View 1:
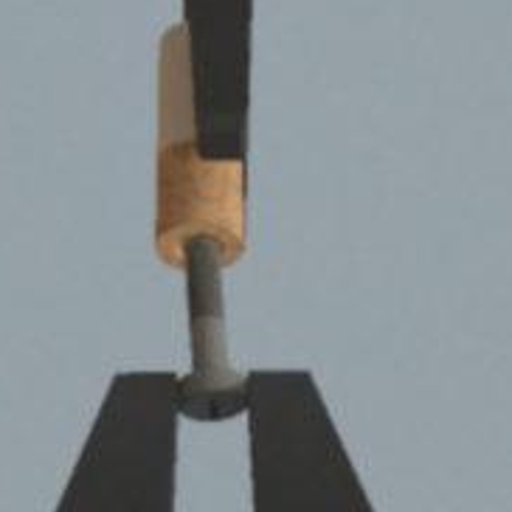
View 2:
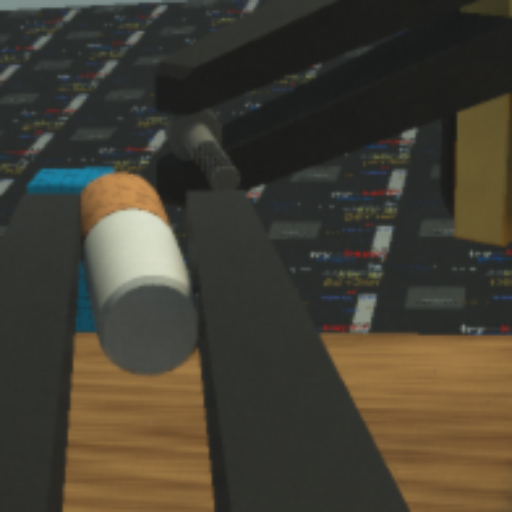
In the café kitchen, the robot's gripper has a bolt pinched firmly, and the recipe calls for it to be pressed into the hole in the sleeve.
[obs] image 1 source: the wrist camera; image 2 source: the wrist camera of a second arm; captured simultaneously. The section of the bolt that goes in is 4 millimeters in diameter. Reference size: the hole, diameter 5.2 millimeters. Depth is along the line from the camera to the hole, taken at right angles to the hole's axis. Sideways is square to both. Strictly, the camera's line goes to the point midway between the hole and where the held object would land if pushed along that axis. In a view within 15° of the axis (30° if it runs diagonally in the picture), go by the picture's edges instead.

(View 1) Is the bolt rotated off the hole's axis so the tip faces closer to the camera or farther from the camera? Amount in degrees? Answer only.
5 degrees closer

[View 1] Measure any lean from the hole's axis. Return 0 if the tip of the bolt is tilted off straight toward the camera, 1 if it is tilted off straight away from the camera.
0

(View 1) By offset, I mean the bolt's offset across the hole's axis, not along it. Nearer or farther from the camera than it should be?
nearer

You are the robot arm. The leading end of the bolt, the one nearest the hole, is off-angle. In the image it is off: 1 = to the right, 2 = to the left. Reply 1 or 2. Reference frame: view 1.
2

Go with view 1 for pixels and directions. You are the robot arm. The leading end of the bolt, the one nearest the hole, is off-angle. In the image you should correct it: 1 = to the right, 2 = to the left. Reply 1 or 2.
1
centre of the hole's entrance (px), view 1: (199, 248)
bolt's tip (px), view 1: (200, 246)
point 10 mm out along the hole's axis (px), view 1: (199, 320)
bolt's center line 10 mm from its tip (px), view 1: (207, 328)
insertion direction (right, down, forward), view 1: [-0.02, -0.77, 0.64]
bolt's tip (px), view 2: (225, 180)
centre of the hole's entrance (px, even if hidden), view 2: (117, 215)
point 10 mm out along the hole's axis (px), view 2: (109, 188)
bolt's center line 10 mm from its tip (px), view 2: (206, 152)
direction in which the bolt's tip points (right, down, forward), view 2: [0.22, 0.25, -0.94]
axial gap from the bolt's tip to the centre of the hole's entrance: 9.6 mm
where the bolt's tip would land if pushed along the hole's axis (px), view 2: (239, 206)
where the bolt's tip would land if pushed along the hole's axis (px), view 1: (200, 175)

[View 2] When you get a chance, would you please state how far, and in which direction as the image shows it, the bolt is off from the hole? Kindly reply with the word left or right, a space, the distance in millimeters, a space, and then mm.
right 13.8 mm

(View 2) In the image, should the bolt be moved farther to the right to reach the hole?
No
